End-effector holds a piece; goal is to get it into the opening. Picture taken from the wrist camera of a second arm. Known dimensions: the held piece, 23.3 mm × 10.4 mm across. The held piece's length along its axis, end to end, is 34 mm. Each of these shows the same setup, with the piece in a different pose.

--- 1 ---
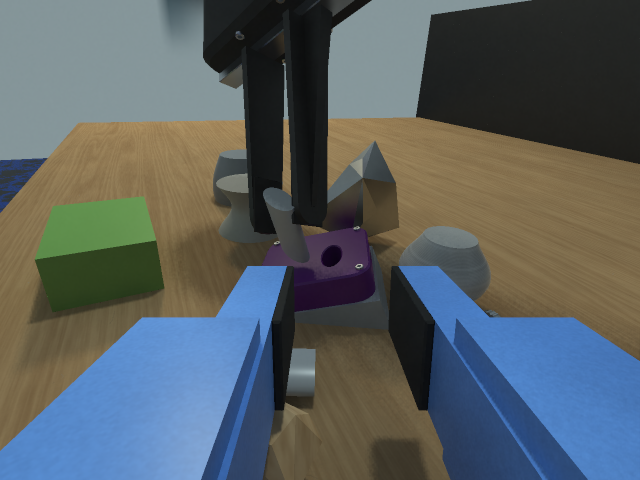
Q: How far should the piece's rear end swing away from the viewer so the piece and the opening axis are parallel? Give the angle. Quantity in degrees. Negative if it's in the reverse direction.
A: 19

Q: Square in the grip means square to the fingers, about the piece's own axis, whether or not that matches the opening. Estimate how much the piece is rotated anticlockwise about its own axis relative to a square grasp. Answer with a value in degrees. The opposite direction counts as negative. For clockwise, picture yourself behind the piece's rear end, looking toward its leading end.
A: -25

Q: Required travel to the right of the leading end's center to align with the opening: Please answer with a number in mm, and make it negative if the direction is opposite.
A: 18.0

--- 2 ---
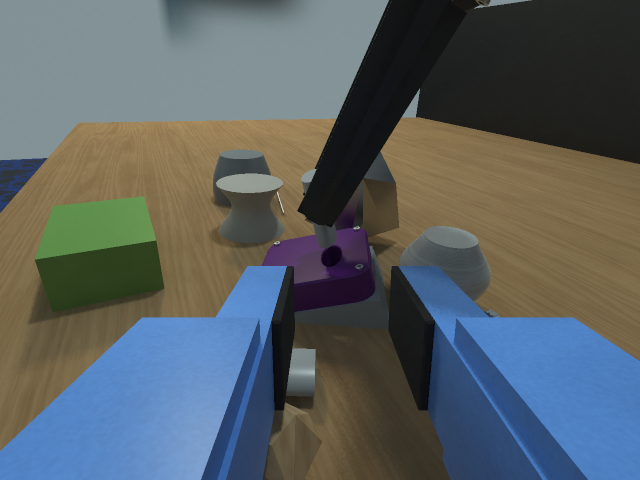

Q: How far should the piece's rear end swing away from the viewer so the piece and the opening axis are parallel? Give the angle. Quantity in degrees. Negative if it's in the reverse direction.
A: 0

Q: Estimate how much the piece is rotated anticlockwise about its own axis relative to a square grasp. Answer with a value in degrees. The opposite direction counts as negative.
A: 0

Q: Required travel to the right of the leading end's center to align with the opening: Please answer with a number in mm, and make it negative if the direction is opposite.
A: 0.0

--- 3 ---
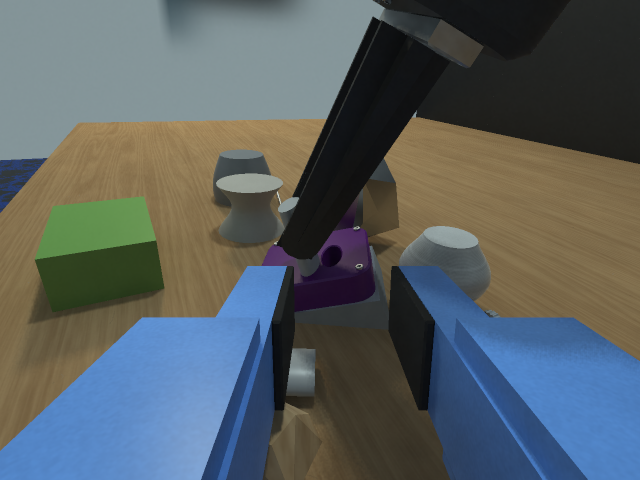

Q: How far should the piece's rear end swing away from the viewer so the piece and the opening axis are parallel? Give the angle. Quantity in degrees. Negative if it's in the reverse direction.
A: -3

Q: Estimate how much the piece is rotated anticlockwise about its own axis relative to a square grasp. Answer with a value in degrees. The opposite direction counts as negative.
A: 1

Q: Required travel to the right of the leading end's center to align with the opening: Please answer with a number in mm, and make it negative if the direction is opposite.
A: 12.3

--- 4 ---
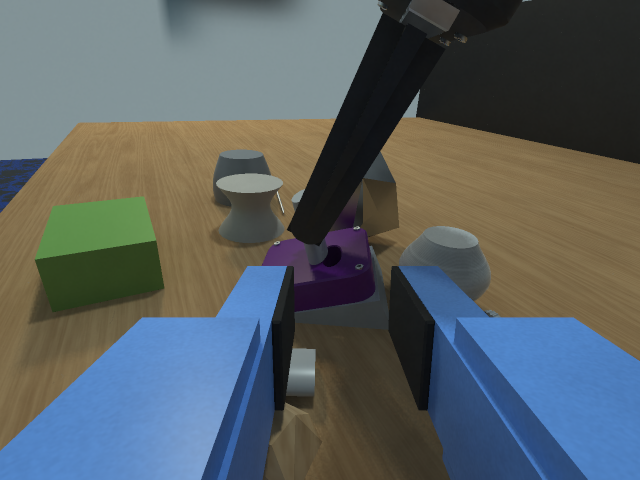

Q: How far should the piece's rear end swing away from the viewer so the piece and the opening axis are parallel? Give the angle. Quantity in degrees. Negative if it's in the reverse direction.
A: -2

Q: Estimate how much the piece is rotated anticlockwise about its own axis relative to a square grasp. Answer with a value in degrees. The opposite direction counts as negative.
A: 0

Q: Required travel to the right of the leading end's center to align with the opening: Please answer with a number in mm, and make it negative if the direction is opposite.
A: 6.9

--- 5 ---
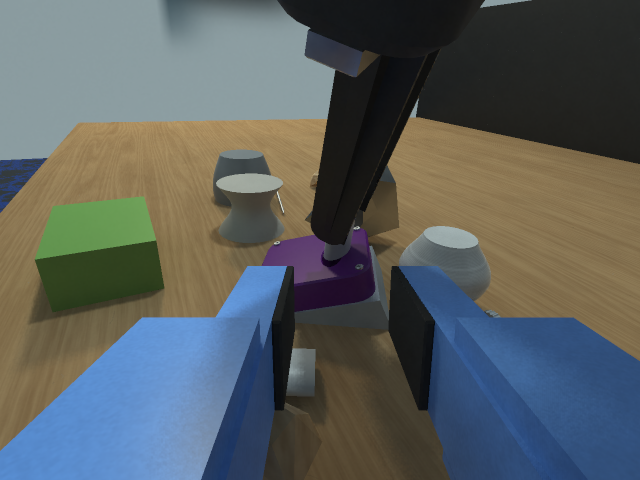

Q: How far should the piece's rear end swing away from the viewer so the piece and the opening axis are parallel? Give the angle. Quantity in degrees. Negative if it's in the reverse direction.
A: 6

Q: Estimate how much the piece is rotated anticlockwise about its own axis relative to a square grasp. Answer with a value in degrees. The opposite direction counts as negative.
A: -4

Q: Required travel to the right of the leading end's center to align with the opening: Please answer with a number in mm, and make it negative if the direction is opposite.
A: -3.6

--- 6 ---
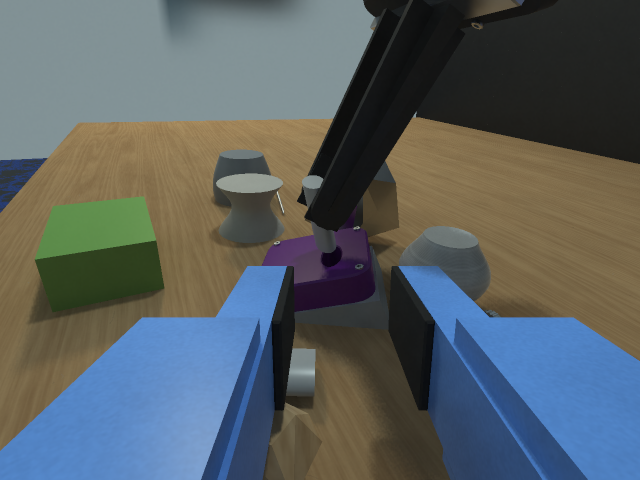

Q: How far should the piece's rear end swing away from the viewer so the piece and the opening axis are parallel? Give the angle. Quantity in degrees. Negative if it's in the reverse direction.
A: 2

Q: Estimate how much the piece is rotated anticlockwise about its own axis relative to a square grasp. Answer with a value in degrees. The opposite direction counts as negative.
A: 0

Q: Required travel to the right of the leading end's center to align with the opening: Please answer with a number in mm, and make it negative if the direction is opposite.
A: 1.5

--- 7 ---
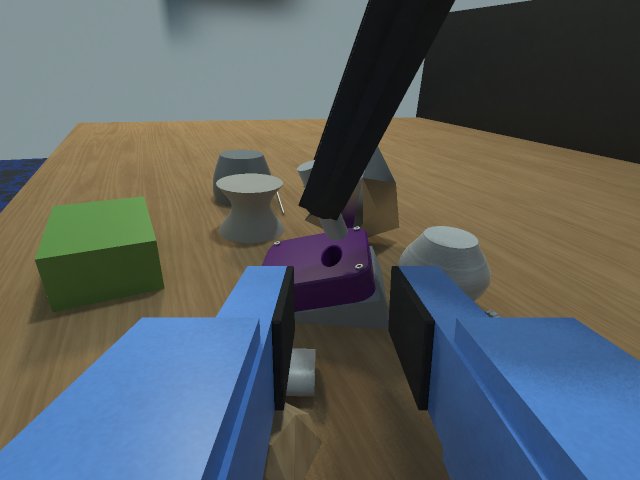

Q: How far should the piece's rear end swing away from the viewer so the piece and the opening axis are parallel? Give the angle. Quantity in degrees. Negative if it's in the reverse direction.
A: -3

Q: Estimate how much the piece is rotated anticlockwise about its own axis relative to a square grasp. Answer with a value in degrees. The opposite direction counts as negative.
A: 17

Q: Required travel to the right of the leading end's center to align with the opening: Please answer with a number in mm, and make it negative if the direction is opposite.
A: -5.1

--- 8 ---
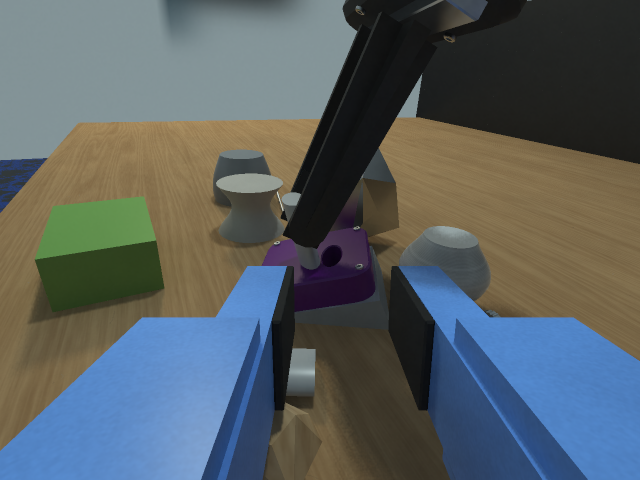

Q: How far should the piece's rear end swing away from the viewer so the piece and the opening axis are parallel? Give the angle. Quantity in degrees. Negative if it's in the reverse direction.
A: 0

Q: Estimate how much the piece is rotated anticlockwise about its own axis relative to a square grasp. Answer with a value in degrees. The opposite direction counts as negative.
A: 8

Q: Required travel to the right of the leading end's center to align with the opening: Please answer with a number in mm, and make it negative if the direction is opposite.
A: 12.1
